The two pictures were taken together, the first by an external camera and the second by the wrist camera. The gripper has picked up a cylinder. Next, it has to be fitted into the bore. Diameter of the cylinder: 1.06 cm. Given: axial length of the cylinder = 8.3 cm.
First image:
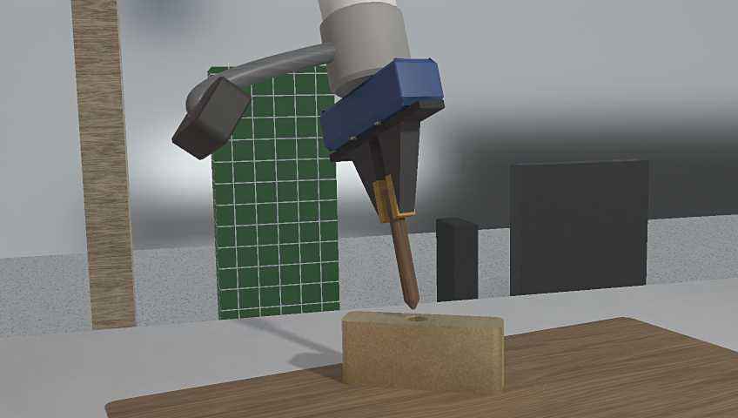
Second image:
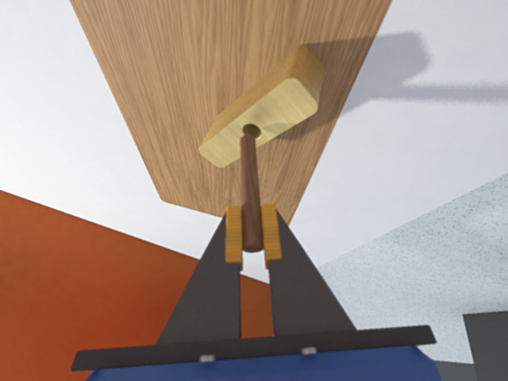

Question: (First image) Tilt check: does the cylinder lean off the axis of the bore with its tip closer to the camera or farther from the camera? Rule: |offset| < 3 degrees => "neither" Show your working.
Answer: If it were straight, the cylinder would be seen about 75° from end-on
It's seen about 90° from end-on
Its tail end leans 90 - 75 = 15° farther from the camera, so its tip points closer to the camera
=> closer
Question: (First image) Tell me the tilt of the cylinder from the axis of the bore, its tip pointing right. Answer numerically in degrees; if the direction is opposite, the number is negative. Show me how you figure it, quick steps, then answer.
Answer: Tip at (413, 309)
50 mm back along its center line: (400, 236)
If it were straight, that would be at (412, 235)
The difference has a component of 12.9 px left
At about 1.5 px/mm, that's 12.9 / 1.5 = 8.6 mm
Its tail end leans asin(8.6 / 50) = 10° that way, so its tip points right
=> 10
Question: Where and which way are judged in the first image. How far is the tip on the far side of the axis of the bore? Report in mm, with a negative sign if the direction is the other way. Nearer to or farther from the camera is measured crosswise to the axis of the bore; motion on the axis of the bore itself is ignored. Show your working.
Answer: The first image: tip at (413, 309), bore at (416, 318)
The second image: tip at (247, 134), bore at (251, 131)
Let g be the gap along the axis, d the offset away from the first image's camera, and s the offset to the right in the first image
s ≈ -2.1 mm
In the first image it looks 6.0 mm out along the axis: 0.97 g + 0.26 d = 6.0
In the second image it looks -2.2 mm across the axis (right is positive): 0.96 d - 0.26 s = -2.2
Solving: g = 7.0 mm, d = -2.9 mm
=> -2.9
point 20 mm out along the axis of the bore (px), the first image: (416, 289)
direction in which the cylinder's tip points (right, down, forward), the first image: [0.18, 0.97, -0.14]
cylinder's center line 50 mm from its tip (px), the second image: (250, 193)
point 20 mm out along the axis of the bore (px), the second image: (243, 151)
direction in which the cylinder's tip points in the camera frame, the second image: [-0.06, -0.80, 0.60]
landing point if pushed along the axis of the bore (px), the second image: (250, 128)
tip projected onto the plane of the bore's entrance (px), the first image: (413, 319)
